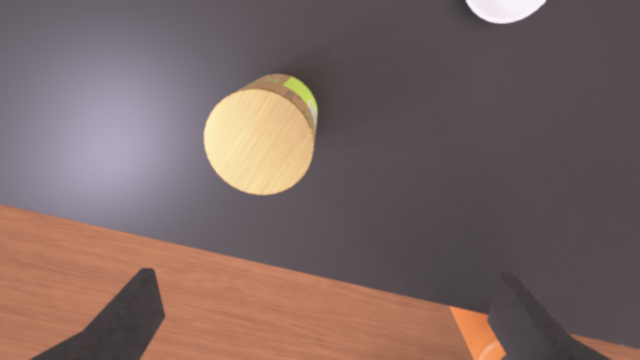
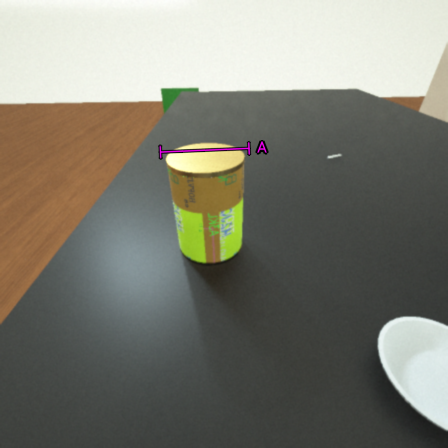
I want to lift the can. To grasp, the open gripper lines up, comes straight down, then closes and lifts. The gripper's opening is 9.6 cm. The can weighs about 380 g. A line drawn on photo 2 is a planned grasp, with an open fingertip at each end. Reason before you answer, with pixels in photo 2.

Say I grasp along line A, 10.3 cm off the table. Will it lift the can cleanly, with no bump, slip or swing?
Open fingertips: (160, 152) and (248, 148)
Way in: clear.
The fingers overlap it by 0.7 cm from their tips.
They meet a corner or a slope.
That's too steep for friction to hold.
Answer: No.
